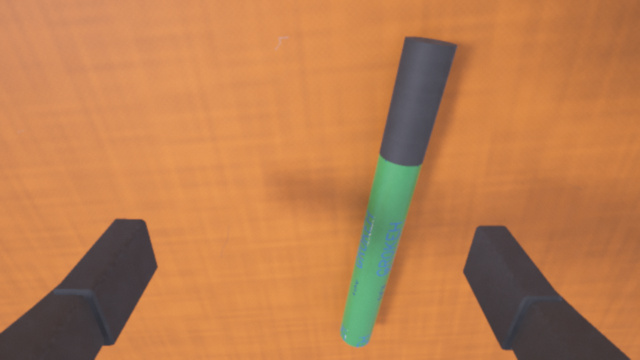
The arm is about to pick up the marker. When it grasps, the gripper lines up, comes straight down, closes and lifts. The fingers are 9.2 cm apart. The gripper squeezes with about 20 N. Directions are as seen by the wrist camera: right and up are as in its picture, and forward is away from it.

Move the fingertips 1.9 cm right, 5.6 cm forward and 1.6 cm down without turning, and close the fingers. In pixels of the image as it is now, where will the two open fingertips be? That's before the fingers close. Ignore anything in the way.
(255, 256) and (458, 260)

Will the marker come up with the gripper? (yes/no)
yes

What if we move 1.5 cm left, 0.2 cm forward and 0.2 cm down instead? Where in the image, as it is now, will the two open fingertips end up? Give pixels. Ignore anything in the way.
(105, 250) and (415, 255)
